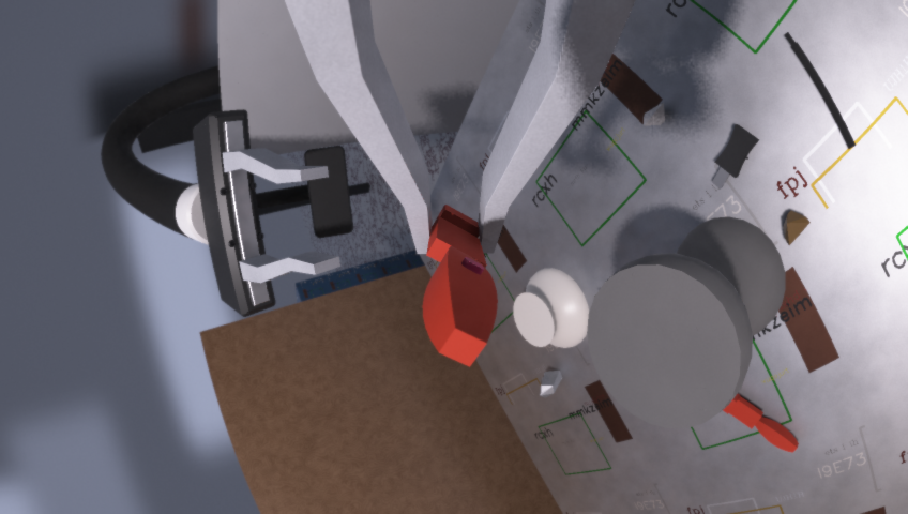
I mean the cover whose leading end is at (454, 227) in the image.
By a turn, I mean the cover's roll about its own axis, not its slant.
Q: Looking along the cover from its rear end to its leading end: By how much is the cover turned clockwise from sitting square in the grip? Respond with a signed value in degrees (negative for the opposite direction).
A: +30
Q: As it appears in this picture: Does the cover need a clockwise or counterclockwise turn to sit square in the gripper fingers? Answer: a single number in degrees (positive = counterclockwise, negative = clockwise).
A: +30
